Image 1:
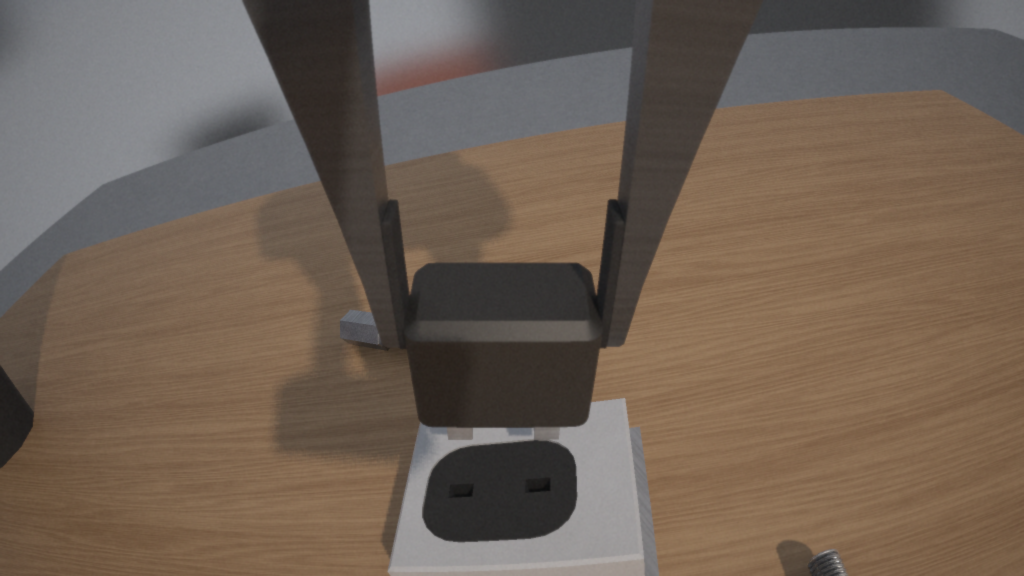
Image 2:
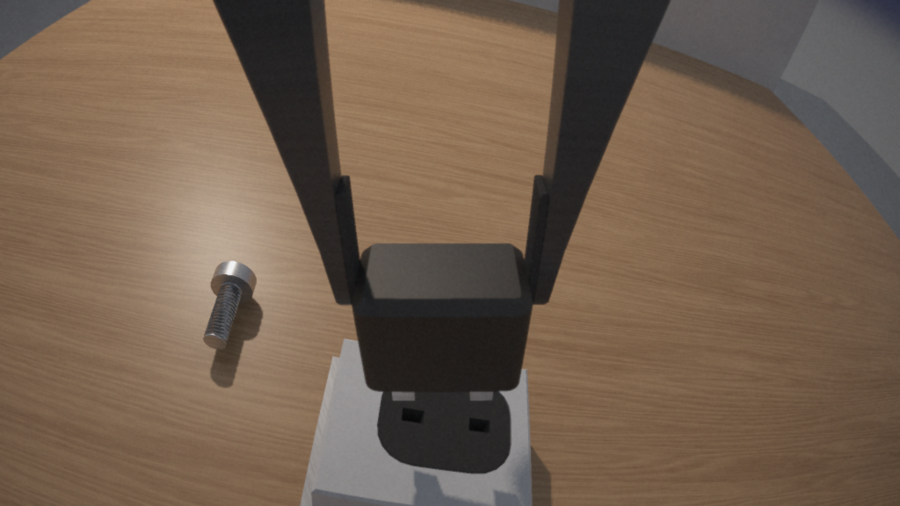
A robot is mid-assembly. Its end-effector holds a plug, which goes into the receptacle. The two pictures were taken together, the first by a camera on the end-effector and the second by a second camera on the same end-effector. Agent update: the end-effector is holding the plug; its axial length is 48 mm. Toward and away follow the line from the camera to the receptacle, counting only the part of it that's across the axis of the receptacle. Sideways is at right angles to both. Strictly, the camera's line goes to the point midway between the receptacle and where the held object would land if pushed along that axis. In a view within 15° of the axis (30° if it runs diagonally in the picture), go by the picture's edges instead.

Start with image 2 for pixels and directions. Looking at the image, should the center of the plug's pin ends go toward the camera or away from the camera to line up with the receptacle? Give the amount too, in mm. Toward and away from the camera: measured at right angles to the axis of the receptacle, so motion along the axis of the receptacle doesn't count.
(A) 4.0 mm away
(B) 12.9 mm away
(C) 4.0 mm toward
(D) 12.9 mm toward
A
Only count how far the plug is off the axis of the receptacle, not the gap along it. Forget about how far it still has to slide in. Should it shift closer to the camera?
No
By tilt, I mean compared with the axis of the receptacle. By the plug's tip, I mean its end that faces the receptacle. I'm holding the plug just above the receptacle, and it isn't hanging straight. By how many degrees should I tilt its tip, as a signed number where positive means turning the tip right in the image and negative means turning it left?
-12.8°
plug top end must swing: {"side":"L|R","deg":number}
{"side":"R","deg":12.8}
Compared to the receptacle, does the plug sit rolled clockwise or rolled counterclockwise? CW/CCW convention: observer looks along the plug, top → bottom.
counterclockwise
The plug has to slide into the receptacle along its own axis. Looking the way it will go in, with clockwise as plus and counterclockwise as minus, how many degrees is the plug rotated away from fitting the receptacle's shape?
-3.1°
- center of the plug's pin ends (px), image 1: [503, 435]
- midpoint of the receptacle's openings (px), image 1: [498, 488]
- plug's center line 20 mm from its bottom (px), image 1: [503, 383]
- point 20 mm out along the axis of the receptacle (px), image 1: [482, 442]
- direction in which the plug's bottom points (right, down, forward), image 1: [0.00, 0.78, 0.63]
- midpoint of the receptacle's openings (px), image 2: [446, 420]
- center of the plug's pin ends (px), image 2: [442, 396]
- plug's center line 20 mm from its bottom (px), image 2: [442, 351]
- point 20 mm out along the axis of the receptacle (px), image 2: [460, 390]
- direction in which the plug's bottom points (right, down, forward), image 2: [0.00, 0.78, 0.63]
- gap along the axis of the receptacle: 19.4 mm
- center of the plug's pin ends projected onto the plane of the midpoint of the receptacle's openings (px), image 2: [430, 425]
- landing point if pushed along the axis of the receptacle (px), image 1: [517, 479]
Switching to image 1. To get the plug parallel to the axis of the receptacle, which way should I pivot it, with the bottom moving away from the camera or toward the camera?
toward
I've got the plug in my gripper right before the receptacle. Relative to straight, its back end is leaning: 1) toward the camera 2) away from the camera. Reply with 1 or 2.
1
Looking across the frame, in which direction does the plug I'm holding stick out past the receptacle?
To the right.
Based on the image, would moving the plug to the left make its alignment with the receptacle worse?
No
